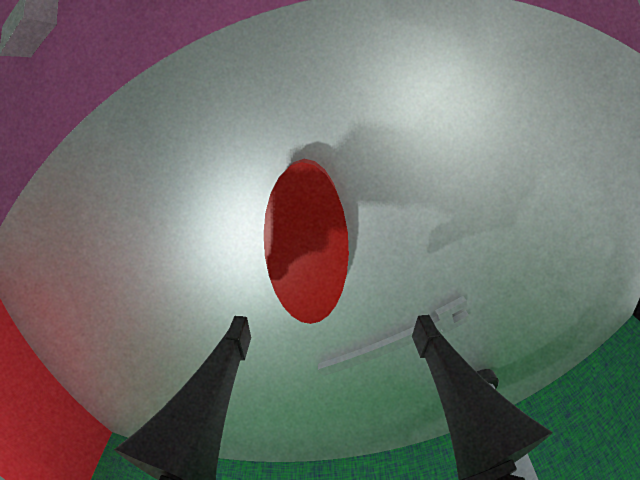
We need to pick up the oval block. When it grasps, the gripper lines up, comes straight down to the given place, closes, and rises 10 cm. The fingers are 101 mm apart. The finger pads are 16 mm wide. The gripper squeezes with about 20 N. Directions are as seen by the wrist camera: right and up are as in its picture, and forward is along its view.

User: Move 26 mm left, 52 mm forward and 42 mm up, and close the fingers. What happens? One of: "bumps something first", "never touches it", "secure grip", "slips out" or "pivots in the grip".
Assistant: secure grip
